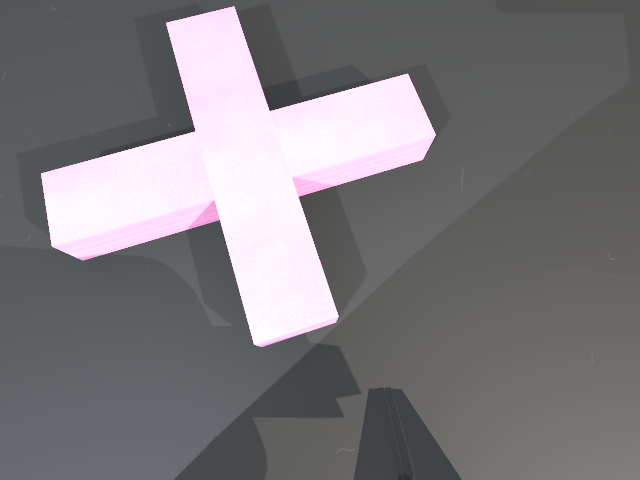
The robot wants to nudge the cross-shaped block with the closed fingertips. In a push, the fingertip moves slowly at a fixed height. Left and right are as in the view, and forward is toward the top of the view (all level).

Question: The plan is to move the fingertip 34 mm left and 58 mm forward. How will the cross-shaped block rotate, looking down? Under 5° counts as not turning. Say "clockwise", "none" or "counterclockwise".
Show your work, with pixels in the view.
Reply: The push goes from (383, 402) to (284, 234).
In the view, it goes mostly up.
The center of mass is at (247, 166). Projected to the push's height, it's at (245, 161).
The push's line passes through the center of mass.
Pushing up, through the center of mass, slides it with almost no turn.
Answer: none

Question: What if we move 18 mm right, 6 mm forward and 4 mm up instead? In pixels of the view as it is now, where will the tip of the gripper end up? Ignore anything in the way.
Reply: (441, 384)

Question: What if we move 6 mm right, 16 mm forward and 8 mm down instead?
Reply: (393, 352)
